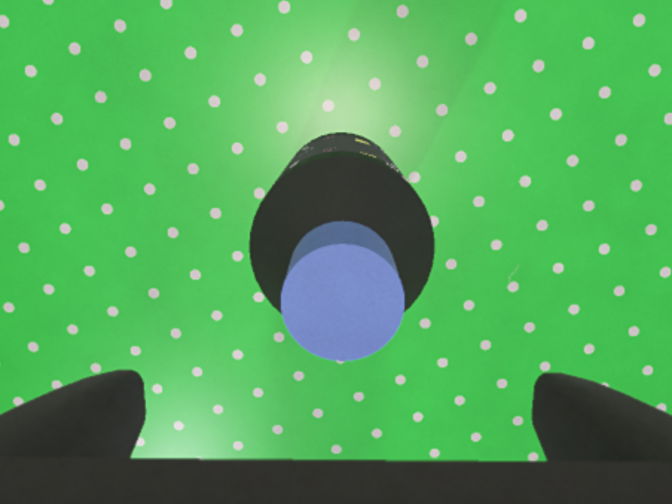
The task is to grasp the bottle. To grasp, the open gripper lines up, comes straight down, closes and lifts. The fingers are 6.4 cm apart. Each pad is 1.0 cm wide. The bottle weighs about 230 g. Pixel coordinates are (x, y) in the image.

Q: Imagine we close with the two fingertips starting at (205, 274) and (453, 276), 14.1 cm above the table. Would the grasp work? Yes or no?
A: Yes
